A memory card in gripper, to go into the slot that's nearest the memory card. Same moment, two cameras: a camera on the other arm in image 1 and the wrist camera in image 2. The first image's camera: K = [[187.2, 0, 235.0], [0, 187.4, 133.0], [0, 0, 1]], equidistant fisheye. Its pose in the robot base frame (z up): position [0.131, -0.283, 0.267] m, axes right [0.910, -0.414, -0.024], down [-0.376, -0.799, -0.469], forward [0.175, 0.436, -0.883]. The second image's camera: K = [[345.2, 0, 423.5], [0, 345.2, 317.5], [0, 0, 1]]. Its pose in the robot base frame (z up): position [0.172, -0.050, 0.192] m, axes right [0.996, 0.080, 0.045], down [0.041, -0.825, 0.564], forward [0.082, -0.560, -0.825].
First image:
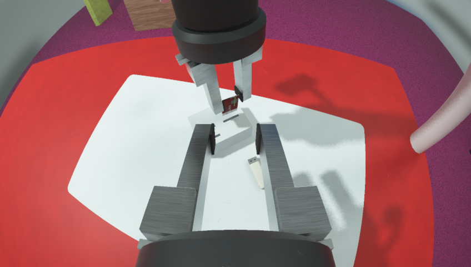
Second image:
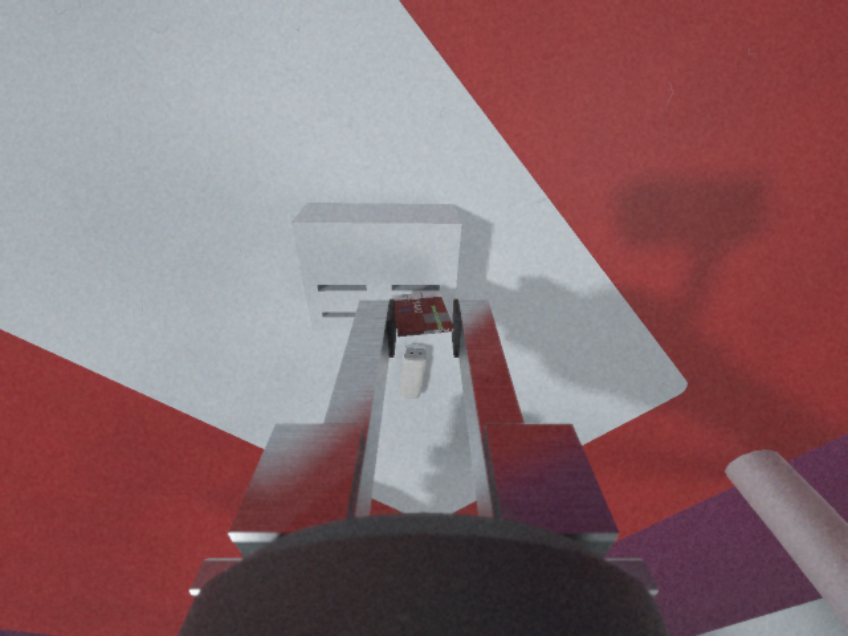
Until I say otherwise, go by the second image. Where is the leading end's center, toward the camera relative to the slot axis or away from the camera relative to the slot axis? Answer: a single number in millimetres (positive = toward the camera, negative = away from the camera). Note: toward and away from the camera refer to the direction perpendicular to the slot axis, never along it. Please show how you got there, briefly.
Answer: The second image: leading end at [415, 294], slot at [415, 288]
The first image: leading end at [229, 112], slot at [230, 118]
Let g be the gap along the axis, d the offset away from the second image's camera, and s the offset to the right in the second image
s ≈ -0.2 mm
In the second image it looks 3.4 mm out along the axis: 0.49 g + 0.87 d = 3.4
In the first image it looks 8.4 mm out along the axis: 0.54 g - 0.76 d + 0.37 s = 8.4
Solving: g = 11.8 mm, d = -2.8 mm
Answer: 2.8

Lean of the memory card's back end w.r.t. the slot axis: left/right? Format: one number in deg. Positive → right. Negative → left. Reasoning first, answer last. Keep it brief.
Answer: Leading end at [415, 294]
30 mm back along its center line: [425, 329]
If it were straight, that would be at [417, 330]
The difference has a component of 8.1 px right
At about 2.35 px/mm, that's 8.1 / 2.35 = 3.4 mm
Its back end leans asin(3.4 / 30) = 7° that way, so its leading end points left
Answer: 7
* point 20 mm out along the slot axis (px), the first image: [230, 110]
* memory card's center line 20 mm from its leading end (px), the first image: [230, 103]
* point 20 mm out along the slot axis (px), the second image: [416, 308]
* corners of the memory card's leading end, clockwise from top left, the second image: [391, 295], [439, 291], [439, 294], [391, 298]
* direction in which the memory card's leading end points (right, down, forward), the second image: [-0.16, -0.55, 0.82]
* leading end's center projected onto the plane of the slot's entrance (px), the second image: [415, 283]
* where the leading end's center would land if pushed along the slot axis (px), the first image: [229, 117]

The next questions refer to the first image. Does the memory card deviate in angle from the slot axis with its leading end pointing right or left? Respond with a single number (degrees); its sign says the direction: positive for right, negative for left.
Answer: -6

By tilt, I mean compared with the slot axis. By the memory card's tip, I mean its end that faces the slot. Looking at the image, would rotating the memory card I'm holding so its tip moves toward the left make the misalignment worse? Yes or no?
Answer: Yes
